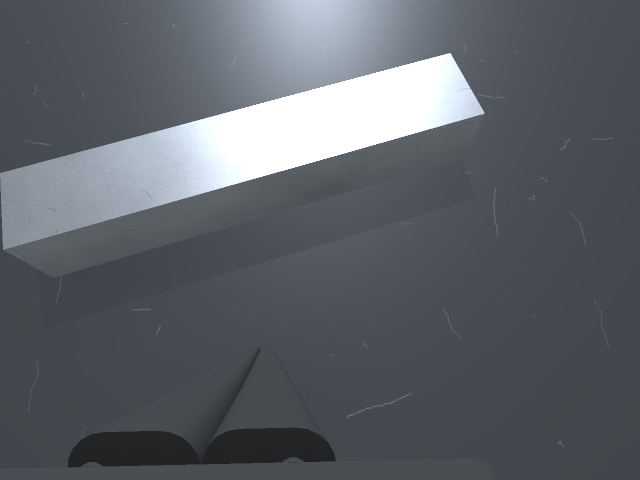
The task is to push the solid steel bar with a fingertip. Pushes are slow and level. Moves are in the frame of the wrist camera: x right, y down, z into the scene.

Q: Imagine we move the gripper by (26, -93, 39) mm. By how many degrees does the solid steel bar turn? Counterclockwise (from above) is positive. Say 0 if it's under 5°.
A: 22

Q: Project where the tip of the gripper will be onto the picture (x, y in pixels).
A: (333, 120)

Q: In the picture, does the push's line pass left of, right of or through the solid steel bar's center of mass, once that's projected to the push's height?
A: Right of it

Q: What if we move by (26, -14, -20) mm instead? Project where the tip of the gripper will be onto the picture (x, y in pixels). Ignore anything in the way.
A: (340, 333)
